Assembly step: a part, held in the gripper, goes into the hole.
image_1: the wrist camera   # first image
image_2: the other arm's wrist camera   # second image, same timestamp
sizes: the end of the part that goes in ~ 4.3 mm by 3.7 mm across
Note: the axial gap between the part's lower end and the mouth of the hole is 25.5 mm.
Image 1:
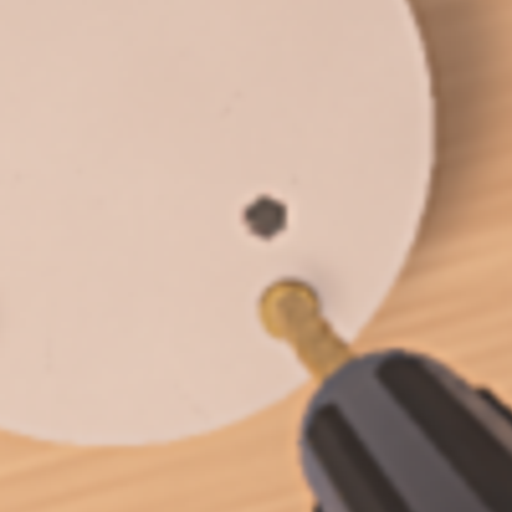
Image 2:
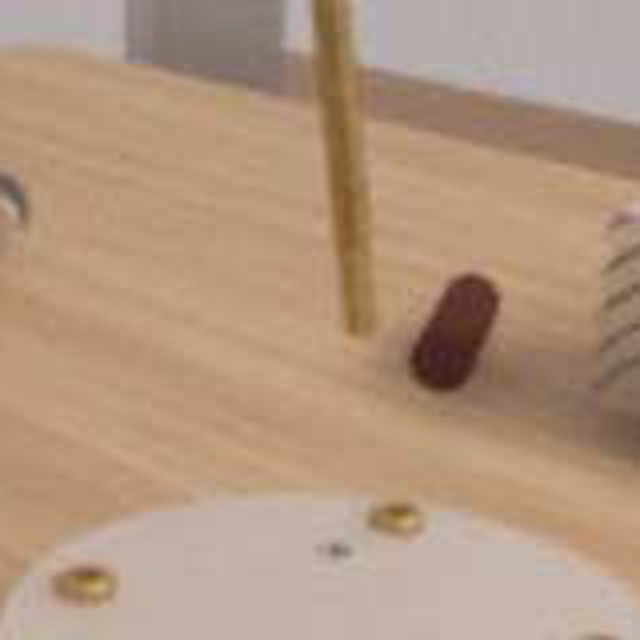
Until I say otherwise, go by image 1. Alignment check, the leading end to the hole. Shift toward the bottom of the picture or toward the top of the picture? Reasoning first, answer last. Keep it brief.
Leading end at x=291, y=311, hole at x=266, y=217
Gap along the axis ≈ 25.5 mm
Pushed straight in, it lands at x=288, y=248
Its miss has a component of 31.2 px toward the bottom of the picture
Scale that way ≈ 8.75 px/mm
Offset = 31.2 / 8.75 = 3.6 mm
Answer: up
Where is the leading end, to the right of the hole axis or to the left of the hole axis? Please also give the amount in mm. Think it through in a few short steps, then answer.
Leading end at x=291, y=311, hole at x=266, y=217
Gap along the axis ≈ 25.5 mm
Pushed straight in, it lands at x=288, y=248
Its miss has a component of 22.1 px to the right
Scale that way ≈ 9.01 px/mm
Offset = 22.1 / 9.01 = 2.5 mm
Answer: right, 2.5 mm
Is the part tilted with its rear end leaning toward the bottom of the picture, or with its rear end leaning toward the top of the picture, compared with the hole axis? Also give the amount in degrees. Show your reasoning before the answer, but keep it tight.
Leading end at x=291, y=311
50 mm back along its center line: x=365, y=407
If it were straight, that would be at x=297, y=482
The difference has a component of 71.7 px toward the top of the picture
At about 11.91 px/mm, that's 71.7 / 11.91 = 6.0 mm
Its rear end leans asin(6.0 / 50) = 7° that way, so its leading end points toward the bottom of the picture
Answer: up, 7°
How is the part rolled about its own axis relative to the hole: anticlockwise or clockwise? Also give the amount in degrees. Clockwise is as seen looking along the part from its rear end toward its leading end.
Hard to tell from this view: probably between 20° clockwise and 11° anticlockwise. A closer look or another angle would help.
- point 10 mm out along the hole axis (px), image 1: x=266, y=239
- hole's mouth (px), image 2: x=331, y=548
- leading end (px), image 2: x=361, y=332
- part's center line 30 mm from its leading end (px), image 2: x=335, y=62
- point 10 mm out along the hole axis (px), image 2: x=336, y=470
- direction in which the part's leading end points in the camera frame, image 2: [0.11, 0.91, 0.39]
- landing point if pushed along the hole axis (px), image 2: x=347, y=535
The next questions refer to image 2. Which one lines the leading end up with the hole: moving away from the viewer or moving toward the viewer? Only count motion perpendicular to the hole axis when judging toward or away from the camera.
toward
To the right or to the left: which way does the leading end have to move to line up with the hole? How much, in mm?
left, 1.8 mm
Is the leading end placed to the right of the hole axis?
yes
